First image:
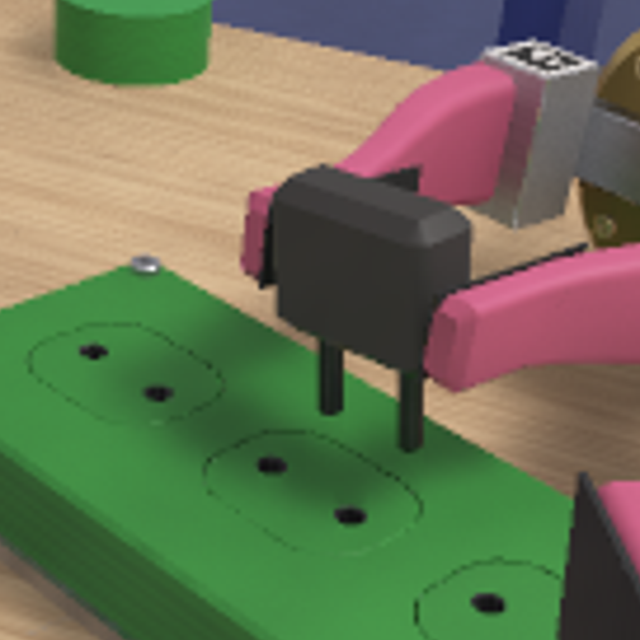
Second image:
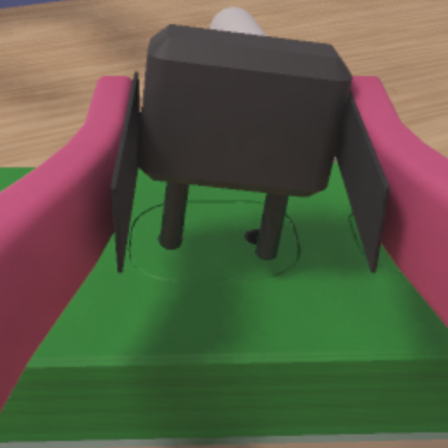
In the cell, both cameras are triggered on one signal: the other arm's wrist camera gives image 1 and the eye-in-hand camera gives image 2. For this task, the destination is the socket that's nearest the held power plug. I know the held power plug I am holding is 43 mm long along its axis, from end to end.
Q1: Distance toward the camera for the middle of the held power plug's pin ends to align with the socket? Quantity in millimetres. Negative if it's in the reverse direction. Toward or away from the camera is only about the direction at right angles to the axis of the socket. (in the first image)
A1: 10.8

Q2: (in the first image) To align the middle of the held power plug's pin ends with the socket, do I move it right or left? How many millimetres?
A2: left, 8.6 mm

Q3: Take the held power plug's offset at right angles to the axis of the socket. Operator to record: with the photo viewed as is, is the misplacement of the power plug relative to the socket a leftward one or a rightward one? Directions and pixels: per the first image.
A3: Rightward

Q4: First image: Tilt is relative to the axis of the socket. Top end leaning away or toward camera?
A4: away

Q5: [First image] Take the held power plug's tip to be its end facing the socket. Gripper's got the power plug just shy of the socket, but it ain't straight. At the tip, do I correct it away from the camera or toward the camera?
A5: Away

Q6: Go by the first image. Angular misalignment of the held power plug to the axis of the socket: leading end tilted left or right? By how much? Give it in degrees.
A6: right, 7 degrees

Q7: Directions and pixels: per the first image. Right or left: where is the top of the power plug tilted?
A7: left
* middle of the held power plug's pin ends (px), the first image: (369, 429)
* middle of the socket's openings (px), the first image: (310, 490)
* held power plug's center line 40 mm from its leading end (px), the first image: (368, 209)
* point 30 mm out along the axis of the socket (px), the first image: (329, 336)
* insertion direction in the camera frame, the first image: [-0.06, 0.77, 0.63]
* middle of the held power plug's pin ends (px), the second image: (218, 250)
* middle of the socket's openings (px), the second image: (213, 237)
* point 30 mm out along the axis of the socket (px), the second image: (214, 114)
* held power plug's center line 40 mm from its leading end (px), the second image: (249, 57)
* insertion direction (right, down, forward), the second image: [0.00, 0.89, 0.46]
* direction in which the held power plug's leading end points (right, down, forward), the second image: [-0.13, 0.90, 0.41]
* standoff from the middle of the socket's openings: 6.9 mm
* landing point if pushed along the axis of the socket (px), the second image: (217, 278)
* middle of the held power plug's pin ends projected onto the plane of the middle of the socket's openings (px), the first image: (364, 461)
